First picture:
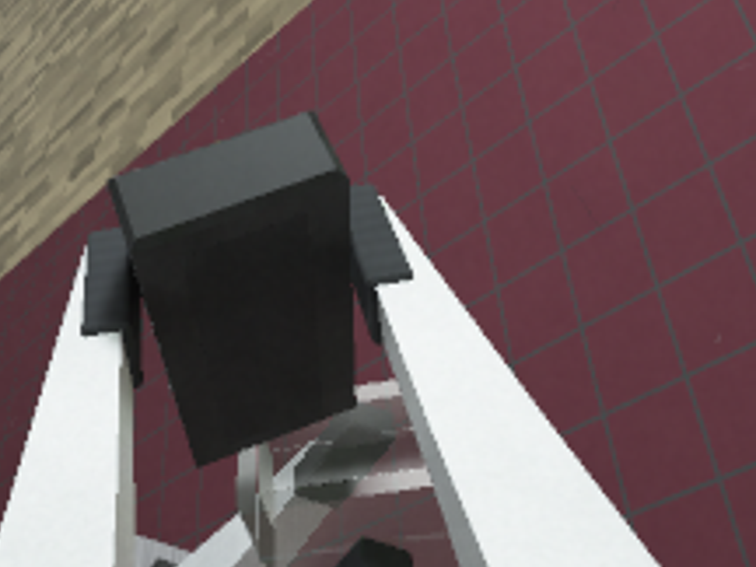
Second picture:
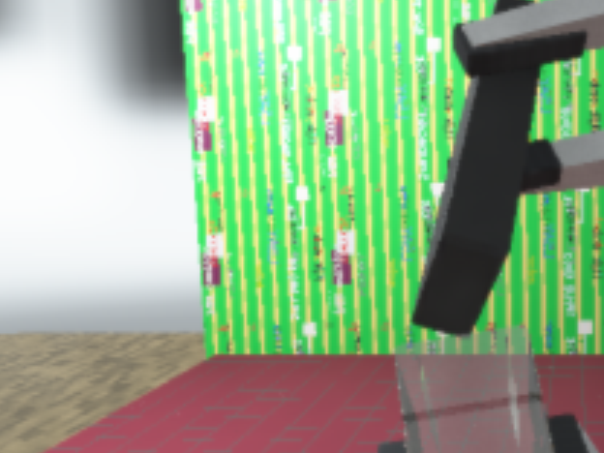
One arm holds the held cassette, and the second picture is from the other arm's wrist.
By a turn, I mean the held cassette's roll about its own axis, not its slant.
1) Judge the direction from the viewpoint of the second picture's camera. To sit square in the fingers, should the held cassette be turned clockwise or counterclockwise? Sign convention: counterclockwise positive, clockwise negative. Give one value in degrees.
11
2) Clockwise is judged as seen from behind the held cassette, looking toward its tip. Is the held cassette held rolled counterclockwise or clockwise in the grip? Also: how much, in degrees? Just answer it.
counterclockwise, 11°
